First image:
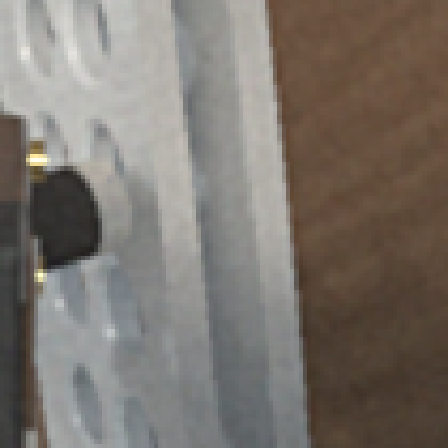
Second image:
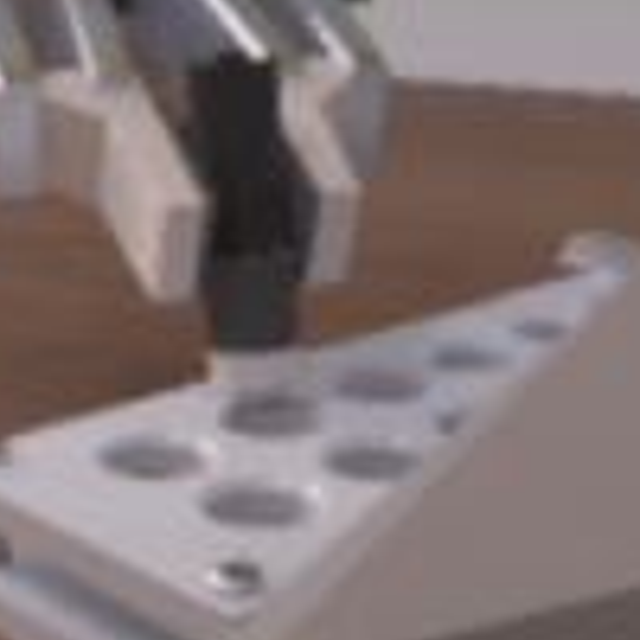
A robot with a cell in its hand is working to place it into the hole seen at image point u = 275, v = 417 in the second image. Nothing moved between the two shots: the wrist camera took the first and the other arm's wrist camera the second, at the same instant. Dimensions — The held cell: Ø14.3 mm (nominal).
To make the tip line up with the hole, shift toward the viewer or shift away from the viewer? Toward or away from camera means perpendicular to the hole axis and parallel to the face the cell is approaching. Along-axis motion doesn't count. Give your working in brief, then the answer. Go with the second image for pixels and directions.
The second image: tip at (258, 383), hole at (275, 417)
The first image: tip at (106, 203), hole at (102, 175)
Let g be the gap along the axis, d the offset away from the second image's camera, and s the offset to the right in the second image
s ≈ -2.6 mm
In the second image it looks 5.3 mm out along the axis: 0.94 g + 0.35 d = 5.3
In the first image it looks 4.3 mm across the axis (down is positive): 0.78 d + 0.62 s = 4.3
Solving: g = 2.8 mm, d = 7.6 mm
Answer: toward
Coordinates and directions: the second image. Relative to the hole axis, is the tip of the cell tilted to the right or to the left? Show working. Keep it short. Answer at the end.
Tip at (258, 383)
50 mm back along its center line: (231, 58)
If it were straight, that would be at (256, 61)
The difference has a component of 26.2 px to the left
At about 6.72 px/mm, that's 26.2 / 6.72 = 3.9 mm
Its rear end leans asin(3.9 / 50) = 4° that way, so its tip points to the right
Answer: right
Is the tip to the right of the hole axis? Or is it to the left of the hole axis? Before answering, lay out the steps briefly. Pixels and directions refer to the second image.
Tip at (258, 383), hole at (275, 417)
Gap along the axis ≈ 2.9 mm
Pushed straight in, it lands at (258, 400)
Its miss has a component of 17.0 px to the left
Scale that way ≈ 6.55 px/mm
Offset = 17.0 / 6.55 = 2.6 mm
Answer: left
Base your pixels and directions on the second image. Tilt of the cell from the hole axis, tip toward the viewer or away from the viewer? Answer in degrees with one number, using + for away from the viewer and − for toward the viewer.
-9
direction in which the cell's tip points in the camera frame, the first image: [0.84, -0.18, 0.51]
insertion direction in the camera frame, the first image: [0.92, -0.14, 0.37]
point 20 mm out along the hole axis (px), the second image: (275, 290)
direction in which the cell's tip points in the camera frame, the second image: [0.08, 0.99, 0.11]
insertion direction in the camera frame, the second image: [0.00, 0.97, 0.26]
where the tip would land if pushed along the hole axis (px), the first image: (124, 199)
